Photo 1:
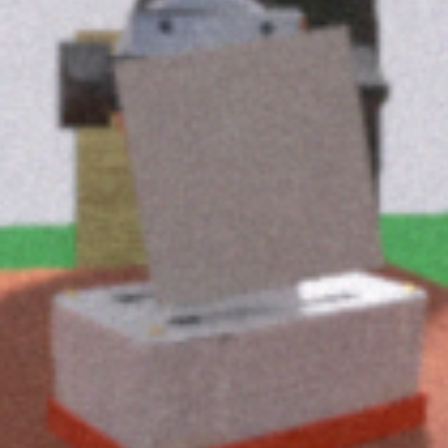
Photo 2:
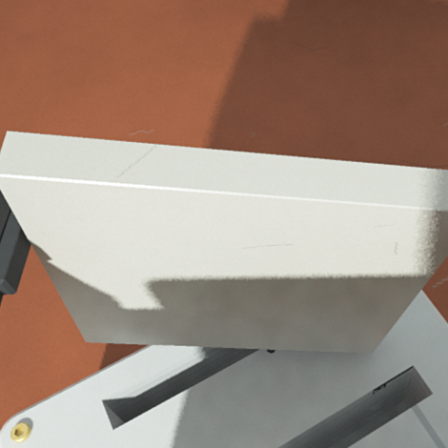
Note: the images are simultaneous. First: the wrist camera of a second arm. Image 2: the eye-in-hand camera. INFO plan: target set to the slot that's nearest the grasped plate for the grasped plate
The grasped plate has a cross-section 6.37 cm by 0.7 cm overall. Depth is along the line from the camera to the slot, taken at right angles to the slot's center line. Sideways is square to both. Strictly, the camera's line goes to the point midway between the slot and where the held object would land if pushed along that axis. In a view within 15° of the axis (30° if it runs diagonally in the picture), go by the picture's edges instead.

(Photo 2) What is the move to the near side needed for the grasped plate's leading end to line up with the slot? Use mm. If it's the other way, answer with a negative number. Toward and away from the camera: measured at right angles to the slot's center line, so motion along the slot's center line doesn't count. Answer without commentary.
0.0
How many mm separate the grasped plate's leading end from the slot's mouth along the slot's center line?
6.0 mm
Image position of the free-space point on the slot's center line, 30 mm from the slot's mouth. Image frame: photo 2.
(218, 283)
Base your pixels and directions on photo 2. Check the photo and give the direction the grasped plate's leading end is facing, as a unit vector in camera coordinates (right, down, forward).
[-0.17, 0.49, 0.85]
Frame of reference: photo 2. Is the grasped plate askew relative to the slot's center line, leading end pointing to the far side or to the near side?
far side
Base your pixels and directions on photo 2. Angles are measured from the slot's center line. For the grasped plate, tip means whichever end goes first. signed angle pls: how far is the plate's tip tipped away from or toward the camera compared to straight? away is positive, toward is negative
+8.1°
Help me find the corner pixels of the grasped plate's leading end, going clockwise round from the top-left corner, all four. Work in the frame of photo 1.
(155, 305), (378, 265), (385, 268), (156, 309)
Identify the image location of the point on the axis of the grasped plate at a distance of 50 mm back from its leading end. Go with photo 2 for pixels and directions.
(246, 231)
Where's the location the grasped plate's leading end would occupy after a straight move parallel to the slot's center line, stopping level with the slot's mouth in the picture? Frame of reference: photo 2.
(238, 343)
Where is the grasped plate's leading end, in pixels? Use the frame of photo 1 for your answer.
(270, 287)
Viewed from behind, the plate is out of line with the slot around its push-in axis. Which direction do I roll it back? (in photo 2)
Counterclockwise
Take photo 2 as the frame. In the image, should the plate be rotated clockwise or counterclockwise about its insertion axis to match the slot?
counterclockwise
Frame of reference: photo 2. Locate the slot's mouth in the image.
(238, 343)
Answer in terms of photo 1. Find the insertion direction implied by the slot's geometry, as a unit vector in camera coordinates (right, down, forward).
[0.00, 0.98, 0.20]
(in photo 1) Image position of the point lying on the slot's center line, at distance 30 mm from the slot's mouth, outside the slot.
(273, 199)
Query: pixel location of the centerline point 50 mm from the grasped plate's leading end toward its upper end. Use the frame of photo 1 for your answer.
(240, 105)
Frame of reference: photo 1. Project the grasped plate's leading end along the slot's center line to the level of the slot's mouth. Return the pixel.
(269, 308)
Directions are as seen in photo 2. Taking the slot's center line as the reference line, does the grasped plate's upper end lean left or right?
right
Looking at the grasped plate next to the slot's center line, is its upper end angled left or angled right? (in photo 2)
right
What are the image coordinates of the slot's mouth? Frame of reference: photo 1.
(269, 308)
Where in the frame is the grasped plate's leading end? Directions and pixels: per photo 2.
(235, 333)
